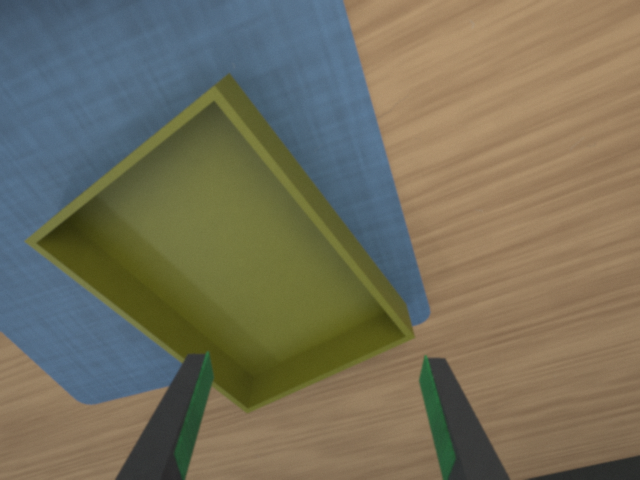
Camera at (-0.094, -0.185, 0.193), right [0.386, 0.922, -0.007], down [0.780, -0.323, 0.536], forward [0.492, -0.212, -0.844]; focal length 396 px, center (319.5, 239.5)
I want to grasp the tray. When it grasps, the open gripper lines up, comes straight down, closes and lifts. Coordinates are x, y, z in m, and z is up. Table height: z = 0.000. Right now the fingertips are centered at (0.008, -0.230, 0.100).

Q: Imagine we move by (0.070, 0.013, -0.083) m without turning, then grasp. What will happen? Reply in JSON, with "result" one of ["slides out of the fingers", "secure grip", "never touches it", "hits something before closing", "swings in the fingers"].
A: {"result": "secure grip"}

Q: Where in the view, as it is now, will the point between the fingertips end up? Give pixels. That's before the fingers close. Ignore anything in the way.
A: (383, 321)

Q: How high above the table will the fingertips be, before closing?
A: 0.017 m
